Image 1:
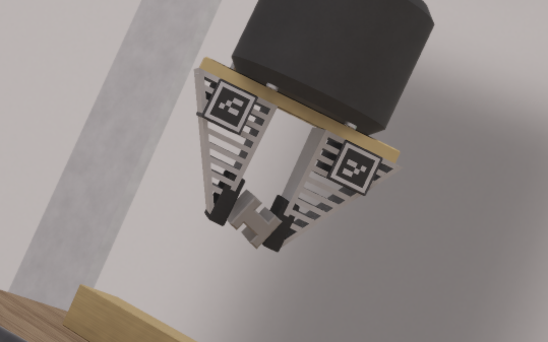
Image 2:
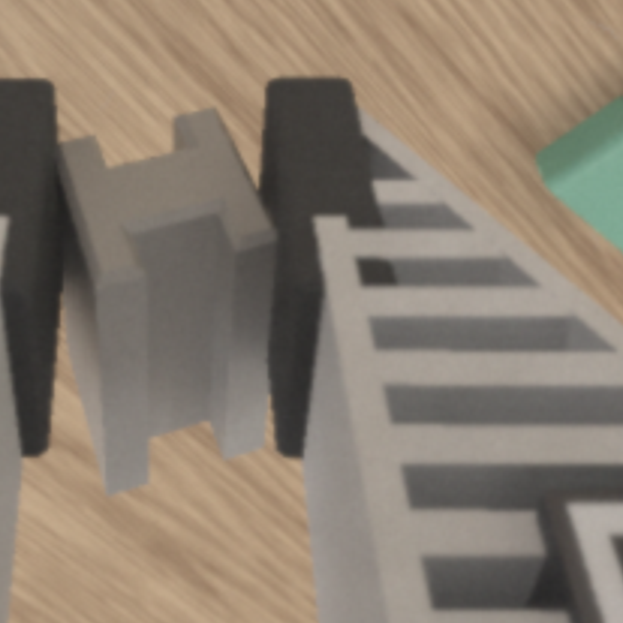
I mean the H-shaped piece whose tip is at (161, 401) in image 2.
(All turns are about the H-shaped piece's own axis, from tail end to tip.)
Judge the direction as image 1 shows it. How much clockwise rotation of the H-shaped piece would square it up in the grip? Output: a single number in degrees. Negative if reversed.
-18

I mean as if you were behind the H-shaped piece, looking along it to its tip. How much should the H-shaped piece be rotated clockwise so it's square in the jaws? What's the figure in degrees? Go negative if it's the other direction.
+18

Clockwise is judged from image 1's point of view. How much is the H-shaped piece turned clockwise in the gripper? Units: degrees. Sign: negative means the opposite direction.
+18
